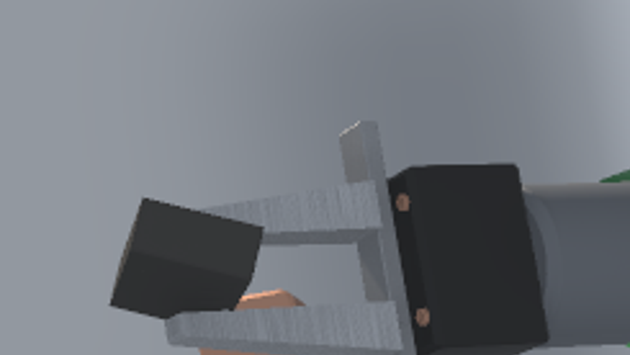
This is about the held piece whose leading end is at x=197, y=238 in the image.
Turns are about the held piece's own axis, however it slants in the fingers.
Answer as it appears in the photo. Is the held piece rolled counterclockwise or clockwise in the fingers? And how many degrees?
21 deg clockwise
